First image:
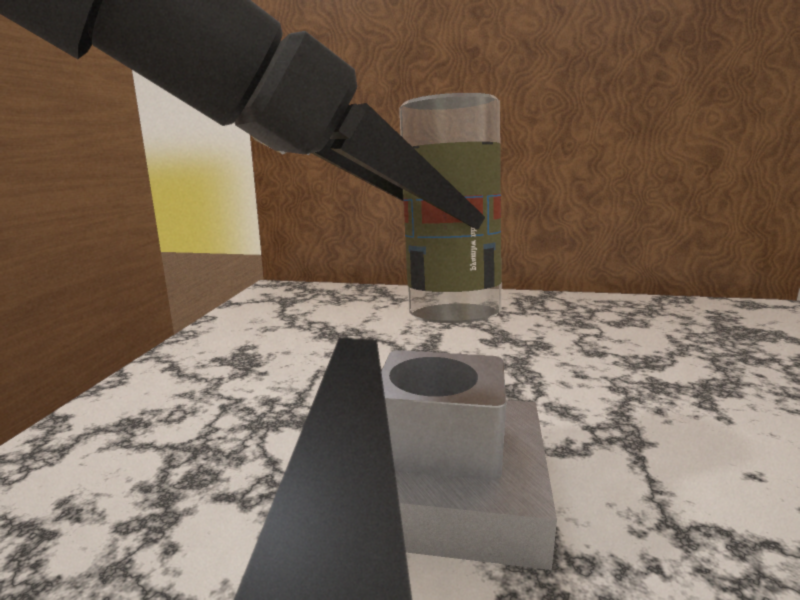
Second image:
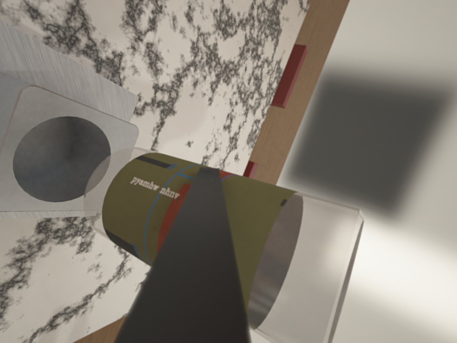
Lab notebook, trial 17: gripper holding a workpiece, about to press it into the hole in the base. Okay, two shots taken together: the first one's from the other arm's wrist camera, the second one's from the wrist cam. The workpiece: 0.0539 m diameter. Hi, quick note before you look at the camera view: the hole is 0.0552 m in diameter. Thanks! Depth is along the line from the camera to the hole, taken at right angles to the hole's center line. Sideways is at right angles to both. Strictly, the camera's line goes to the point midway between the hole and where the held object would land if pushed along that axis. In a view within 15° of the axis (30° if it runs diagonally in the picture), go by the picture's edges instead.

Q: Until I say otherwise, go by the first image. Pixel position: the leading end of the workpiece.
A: [454, 312]

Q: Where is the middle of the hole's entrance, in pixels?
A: [433, 375]

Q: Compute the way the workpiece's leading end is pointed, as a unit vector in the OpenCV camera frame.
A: [0.05, 0.98, 0.21]

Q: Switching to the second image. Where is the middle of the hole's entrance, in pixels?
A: [69, 160]

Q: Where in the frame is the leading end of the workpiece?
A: [129, 191]

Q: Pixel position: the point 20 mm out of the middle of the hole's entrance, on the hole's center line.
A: [88, 171]

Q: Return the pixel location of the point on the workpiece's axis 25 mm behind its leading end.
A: [158, 204]

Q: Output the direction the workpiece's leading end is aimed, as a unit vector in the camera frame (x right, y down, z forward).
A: [-0.84, -0.24, 0.49]

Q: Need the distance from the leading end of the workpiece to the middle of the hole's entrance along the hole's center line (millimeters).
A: 43

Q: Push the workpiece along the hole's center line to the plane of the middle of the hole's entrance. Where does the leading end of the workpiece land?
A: [87, 167]

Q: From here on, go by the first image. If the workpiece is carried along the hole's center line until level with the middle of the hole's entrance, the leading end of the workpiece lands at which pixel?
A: [452, 378]

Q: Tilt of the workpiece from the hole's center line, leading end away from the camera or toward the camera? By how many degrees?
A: 5.9° toward

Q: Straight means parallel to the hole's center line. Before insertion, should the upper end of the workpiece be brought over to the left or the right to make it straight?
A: right

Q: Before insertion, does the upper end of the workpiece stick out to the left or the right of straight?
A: left

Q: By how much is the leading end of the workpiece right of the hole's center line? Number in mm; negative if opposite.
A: 12

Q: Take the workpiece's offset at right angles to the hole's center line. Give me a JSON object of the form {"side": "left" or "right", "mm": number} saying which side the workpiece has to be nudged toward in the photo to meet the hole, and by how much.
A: {"side": "left", "mm": 12}

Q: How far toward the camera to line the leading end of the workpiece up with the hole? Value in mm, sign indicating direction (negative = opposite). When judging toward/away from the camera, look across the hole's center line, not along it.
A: -3

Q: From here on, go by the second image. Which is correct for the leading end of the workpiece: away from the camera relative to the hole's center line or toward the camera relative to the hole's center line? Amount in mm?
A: 12 mm away

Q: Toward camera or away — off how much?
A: 12 mm away from the camera.
